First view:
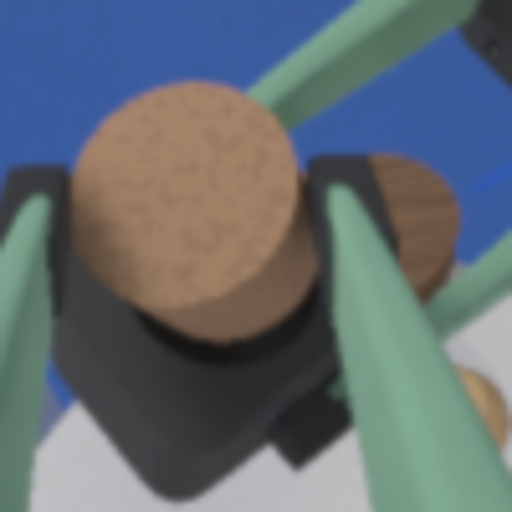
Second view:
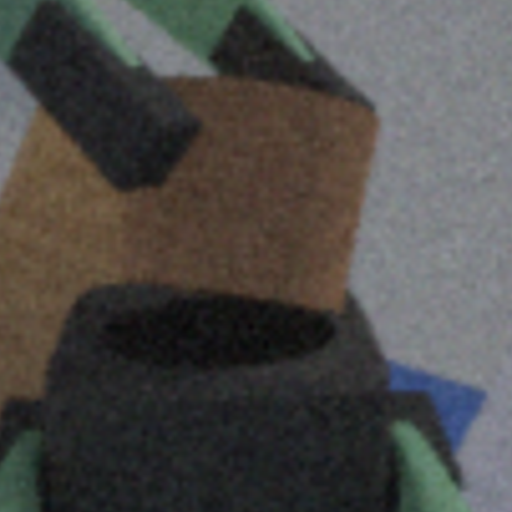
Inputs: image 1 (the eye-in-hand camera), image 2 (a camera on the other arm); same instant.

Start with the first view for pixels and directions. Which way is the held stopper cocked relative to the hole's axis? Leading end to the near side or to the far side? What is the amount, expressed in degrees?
Far side, 7°
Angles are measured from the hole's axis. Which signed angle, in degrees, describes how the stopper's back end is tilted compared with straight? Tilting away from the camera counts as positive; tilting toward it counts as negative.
-7°
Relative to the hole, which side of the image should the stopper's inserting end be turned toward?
Left
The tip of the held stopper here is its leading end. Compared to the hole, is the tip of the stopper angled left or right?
Right.
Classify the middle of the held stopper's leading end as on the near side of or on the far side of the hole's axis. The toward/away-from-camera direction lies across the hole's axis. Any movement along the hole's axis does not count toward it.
Far side
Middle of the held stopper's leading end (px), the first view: x=227, y=248
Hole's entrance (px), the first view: x=224, y=272
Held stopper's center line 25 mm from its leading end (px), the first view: x=180, y=192
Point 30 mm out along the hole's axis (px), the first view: x=239, y=195
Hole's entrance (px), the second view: x=218, y=329
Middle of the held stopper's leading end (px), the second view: x=229, y=295
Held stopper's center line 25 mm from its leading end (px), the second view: x=256, y=110
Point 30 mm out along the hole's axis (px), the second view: x=213, y=106
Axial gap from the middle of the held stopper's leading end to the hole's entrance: 5.1 mm
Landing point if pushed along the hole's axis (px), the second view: x=229, y=332
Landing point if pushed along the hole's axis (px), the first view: x=225, y=260
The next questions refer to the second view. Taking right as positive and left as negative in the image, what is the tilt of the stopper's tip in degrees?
-9°
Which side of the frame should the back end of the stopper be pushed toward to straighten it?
Left
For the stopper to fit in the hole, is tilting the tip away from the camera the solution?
Yes
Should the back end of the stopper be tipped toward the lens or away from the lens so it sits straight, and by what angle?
Toward the lens, 17°
